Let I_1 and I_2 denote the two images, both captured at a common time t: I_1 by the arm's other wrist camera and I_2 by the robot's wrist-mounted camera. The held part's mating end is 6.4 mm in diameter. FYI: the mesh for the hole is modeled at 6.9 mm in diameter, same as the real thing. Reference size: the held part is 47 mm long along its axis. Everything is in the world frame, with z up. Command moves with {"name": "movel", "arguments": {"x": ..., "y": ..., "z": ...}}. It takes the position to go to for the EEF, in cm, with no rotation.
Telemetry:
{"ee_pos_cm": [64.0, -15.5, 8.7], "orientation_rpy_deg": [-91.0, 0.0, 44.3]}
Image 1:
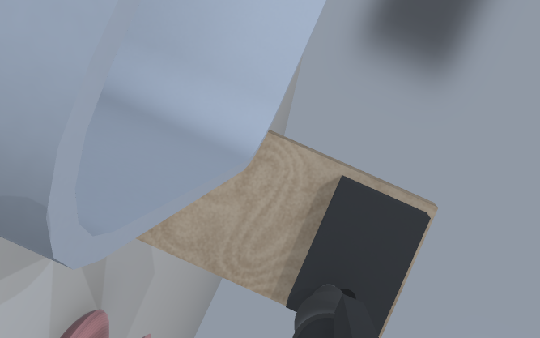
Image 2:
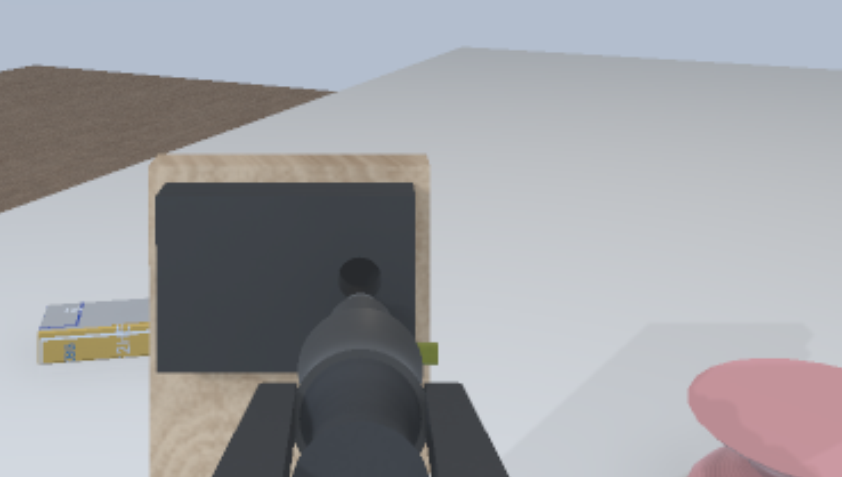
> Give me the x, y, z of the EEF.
[64.0, -15.5, 8.7]
